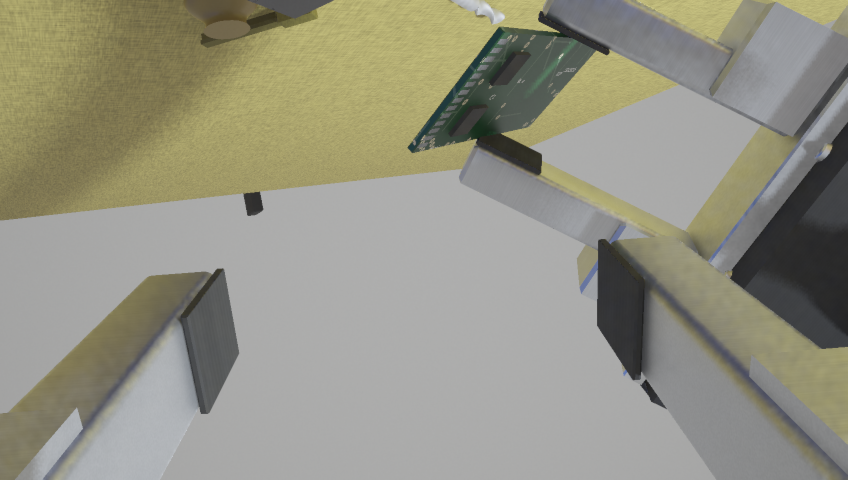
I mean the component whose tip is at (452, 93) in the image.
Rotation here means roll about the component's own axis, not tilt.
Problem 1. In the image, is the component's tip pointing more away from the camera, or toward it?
Toward
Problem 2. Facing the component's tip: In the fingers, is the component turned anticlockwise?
No
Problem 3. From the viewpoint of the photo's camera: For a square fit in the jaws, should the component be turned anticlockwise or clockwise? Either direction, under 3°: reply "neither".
Anticlockwise
